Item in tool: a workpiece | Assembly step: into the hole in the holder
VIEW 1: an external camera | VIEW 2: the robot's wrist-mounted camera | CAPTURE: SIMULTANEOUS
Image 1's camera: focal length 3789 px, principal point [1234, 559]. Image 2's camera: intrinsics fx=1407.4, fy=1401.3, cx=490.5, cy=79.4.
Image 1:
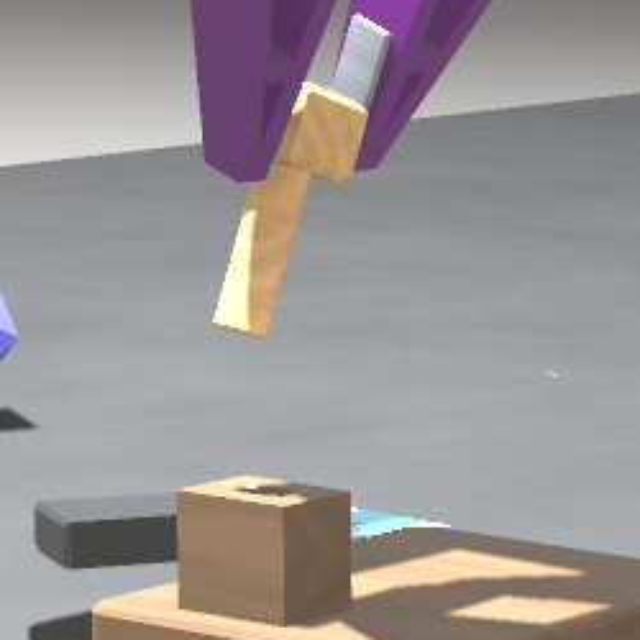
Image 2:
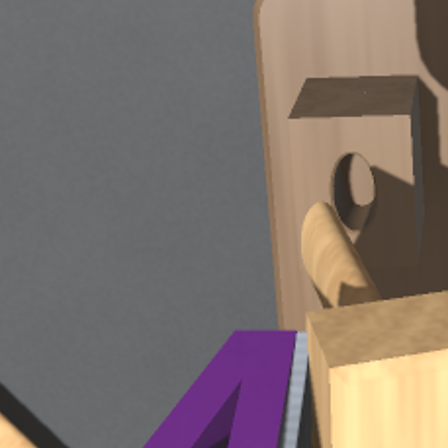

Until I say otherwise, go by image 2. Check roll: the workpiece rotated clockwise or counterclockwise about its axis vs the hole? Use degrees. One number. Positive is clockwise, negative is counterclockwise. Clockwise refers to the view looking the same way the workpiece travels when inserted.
+1.9
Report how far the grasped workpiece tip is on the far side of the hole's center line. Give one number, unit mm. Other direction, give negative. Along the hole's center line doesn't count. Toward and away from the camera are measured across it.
-2.4
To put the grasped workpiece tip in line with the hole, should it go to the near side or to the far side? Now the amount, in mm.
Far side, 2.4 mm
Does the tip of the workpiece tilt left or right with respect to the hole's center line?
Left
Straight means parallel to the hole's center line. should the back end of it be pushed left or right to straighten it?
left
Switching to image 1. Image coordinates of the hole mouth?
[264, 490]
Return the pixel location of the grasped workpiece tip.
[238, 332]
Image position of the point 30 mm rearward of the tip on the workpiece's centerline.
[305, 90]
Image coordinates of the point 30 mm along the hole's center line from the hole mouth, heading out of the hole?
[261, 241]
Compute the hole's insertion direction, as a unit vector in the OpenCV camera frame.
[-0.04, 0.98, 0.20]
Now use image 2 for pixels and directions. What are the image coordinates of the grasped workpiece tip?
[320, 240]
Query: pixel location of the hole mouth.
[353, 193]
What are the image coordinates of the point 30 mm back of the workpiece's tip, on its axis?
[413, 429]
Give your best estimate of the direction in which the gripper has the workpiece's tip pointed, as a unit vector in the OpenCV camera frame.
[-0.32, -0.33, 0.89]
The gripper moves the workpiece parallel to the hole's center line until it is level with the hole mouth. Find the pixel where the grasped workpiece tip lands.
[342, 167]
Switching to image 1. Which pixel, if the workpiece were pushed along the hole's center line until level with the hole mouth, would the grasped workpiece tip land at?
[240, 488]
